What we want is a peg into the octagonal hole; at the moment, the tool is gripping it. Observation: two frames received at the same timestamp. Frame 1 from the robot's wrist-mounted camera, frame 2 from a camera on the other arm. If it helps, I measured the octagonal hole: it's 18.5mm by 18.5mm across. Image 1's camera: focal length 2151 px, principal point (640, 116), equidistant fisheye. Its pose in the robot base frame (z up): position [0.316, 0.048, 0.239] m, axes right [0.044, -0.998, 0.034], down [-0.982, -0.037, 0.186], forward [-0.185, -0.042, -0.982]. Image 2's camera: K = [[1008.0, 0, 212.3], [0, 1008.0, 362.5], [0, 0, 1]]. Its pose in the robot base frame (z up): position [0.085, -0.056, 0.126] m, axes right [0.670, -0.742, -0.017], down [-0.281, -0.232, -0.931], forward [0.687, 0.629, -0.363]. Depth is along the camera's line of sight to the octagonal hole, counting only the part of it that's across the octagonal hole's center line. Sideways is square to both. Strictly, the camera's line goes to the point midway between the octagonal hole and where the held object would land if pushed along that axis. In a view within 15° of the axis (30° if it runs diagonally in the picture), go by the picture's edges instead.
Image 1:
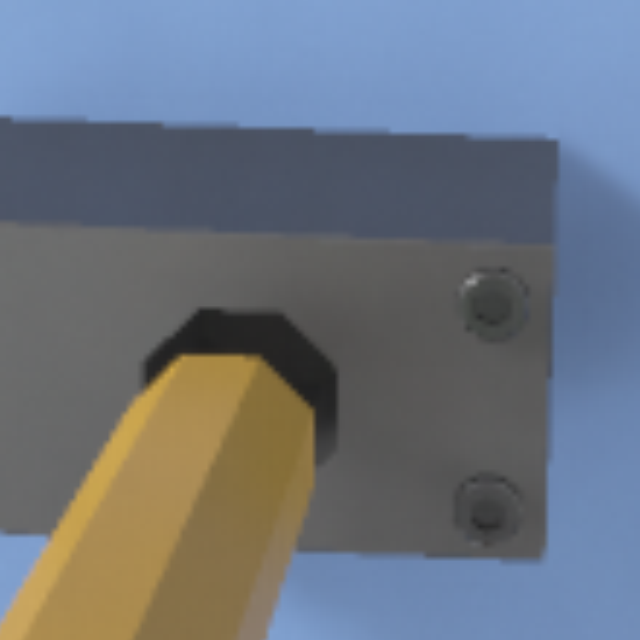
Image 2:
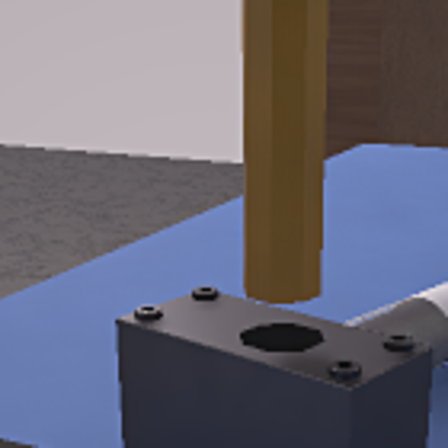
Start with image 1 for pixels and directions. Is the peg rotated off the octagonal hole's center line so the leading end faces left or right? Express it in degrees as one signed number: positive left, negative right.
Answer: 0
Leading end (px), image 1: (223, 443)
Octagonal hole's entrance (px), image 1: (240, 405)
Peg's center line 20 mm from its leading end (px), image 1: (186, 525)
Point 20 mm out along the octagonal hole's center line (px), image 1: (206, 480)
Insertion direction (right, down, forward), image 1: [-0.03, -0.19, 0.98]
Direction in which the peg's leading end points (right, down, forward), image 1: [-0.03, -0.19, 0.98]
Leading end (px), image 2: (282, 292)
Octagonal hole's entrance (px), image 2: (281, 337)
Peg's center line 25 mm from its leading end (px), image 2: (283, 178)
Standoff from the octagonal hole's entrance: 11 mm
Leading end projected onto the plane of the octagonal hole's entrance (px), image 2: (281, 337)
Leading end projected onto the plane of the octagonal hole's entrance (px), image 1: (240, 405)
